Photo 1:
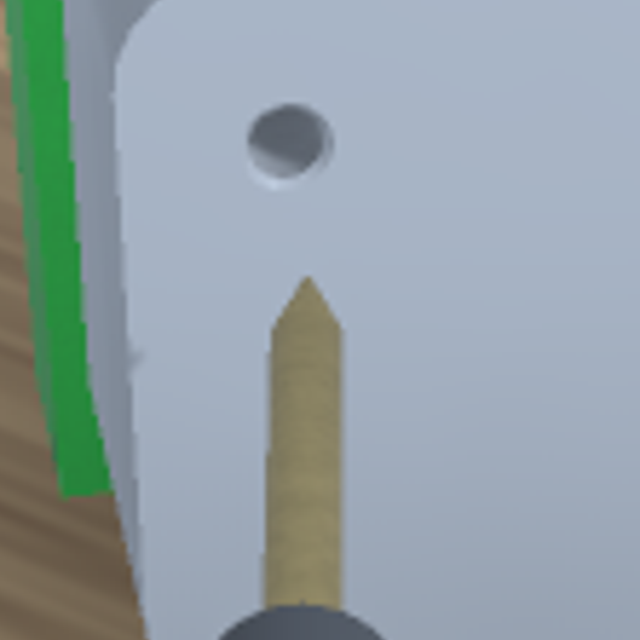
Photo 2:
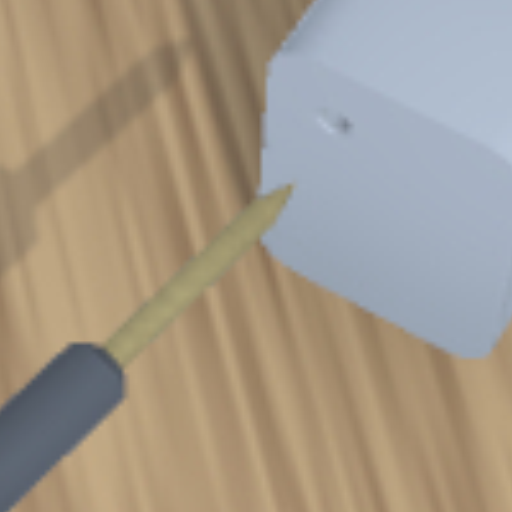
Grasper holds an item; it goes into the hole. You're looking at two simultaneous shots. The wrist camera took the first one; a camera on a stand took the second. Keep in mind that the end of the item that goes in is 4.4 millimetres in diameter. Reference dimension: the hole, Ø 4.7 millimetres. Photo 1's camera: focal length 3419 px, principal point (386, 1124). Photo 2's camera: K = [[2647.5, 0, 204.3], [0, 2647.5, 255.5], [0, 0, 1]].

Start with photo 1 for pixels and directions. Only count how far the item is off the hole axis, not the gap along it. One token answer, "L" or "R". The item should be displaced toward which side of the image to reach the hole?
R
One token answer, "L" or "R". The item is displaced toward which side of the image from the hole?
L
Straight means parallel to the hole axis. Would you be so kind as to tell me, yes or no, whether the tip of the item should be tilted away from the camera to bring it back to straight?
No
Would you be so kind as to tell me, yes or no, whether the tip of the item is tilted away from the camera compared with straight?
Yes
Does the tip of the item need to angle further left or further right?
Further left
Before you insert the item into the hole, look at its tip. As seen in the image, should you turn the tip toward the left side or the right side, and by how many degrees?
The left side, 9.7 degrees
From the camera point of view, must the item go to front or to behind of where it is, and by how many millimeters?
To front, 3.4 mm
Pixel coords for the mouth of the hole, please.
(287, 147)
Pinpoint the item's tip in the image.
(307, 281)
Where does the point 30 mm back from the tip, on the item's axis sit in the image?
(303, 575)
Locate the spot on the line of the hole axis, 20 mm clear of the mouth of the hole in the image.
(344, 320)
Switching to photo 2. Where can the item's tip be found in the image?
(293, 184)
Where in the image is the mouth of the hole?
(332, 121)
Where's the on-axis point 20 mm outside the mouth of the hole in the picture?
(257, 226)
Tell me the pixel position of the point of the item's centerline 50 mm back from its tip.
(40, 424)
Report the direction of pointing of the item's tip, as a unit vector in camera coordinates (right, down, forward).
[0.66, -0.63, 0.41]
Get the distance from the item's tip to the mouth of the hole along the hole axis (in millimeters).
9.5 mm
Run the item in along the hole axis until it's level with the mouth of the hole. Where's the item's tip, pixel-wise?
(328, 135)
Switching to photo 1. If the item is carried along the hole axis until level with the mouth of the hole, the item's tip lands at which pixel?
(282, 201)
